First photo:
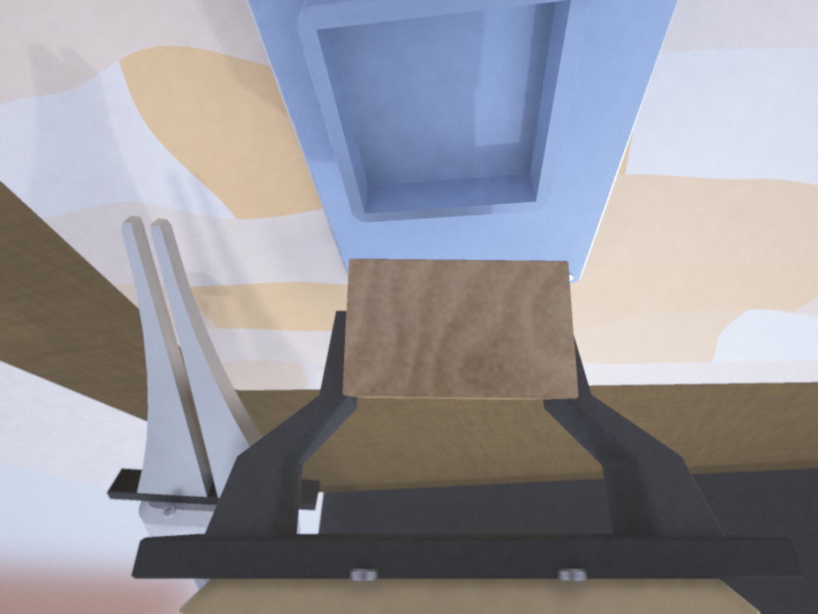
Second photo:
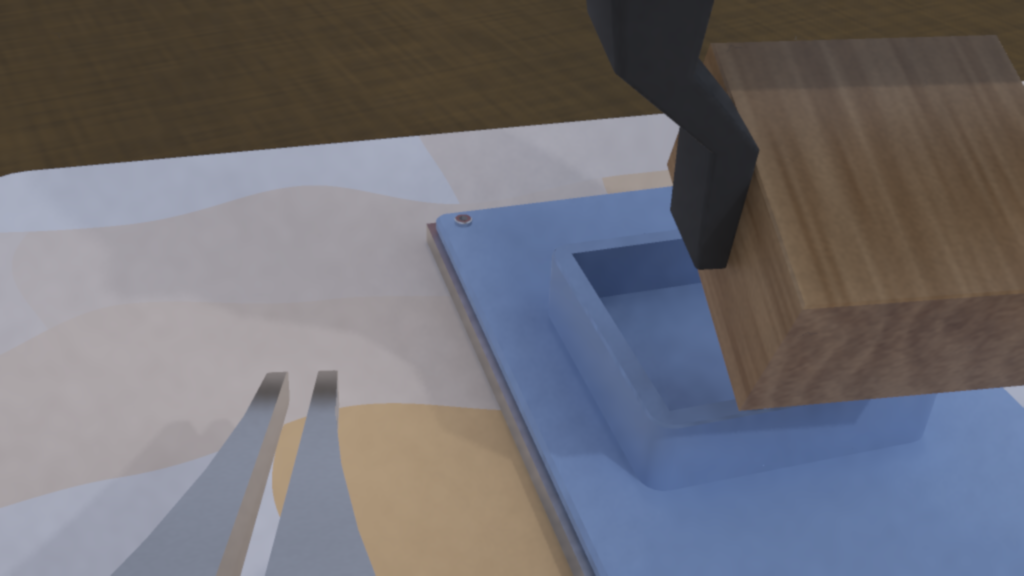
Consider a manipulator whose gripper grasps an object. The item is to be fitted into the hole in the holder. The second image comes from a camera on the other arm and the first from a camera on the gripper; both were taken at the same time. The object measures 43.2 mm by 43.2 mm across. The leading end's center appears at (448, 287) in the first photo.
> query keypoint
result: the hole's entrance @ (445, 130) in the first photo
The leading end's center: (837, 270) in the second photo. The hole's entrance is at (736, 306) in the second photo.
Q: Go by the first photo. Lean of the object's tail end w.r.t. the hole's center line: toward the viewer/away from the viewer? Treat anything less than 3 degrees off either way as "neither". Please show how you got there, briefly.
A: If it were straight, the object would be seen about 53° from end-on
It's seen about 75° from end-on
Its tail end leans 75 - 53 = 22° away from the viewer, so its leading end points toward the viewer
Answer: Away
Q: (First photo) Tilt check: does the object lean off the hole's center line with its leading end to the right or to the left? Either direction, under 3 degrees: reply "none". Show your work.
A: Leading end at (448, 287)
20 mm back along its center line: (449, 369)
If it were straight, that would be at (451, 360)
The difference has a component of 2.7 px to the left
At about 4.4 px/mm, that's 2.7 / 4.4 = 0.6 mm
Its tail end leans asin(0.6 / 20) = 2° that way, so its leading end points to the right
Answer: none
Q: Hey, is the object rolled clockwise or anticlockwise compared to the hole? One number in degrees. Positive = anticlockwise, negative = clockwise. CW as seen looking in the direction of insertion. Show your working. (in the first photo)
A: Across its leading end, its midline runs from (361, 287) to (536, 288)
Matched to the hole, that would run from (363, 289) to (538, 286)
So it's rolled about 7° clockwise
Answer: -7
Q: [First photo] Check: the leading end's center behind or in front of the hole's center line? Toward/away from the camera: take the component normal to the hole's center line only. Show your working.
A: The first photo: leading end at (448, 287), hole at (445, 130)
The second photo: leading end at (837, 270), hole at (736, 306)
Let g be the gap along the axis, d the offset away from the first photo's camera, and s the offset to the right in the first photo
s ≈ -0.6 mm
In the first photo it looks 35.9 mm out along the axis: 0.54 g + 0.84 d = 35.9
In the second photo it looks 8.0 mm out along the axis: 0.82 g - 0.48 d + 0.3 s = 8.0
Solving: g = 25.4 mm, d = 26.4 mm
Answer: Behind
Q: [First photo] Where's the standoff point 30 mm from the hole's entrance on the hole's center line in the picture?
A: (449, 223)
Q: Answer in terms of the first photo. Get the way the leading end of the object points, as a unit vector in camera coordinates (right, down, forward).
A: [0.01, -0.98, 0.22]
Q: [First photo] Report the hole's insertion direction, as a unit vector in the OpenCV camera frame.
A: [0.02, -0.82, 0.57]
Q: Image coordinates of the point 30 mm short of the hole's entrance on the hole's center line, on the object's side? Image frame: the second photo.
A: (764, 160)
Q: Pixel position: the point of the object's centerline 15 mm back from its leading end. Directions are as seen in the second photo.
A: (876, 210)
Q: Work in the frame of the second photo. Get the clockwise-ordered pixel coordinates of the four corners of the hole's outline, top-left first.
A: (571, 253), (788, 224), (922, 365), (669, 410)
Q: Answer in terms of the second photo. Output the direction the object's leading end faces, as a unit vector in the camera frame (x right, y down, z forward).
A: [-0.11, 0.55, 0.83]
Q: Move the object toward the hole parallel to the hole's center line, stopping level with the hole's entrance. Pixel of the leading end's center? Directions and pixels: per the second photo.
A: (804, 399)
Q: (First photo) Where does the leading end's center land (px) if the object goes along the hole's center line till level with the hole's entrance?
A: (446, 215)
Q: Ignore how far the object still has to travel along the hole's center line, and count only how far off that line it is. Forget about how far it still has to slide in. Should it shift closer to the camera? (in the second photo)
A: No
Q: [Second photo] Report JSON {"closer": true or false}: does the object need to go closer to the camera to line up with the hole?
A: {"closer": false}
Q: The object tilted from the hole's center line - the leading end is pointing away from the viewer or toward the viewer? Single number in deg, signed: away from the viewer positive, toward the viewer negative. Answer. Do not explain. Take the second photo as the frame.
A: 19
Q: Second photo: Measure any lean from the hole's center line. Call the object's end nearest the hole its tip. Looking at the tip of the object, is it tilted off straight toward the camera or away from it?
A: Away
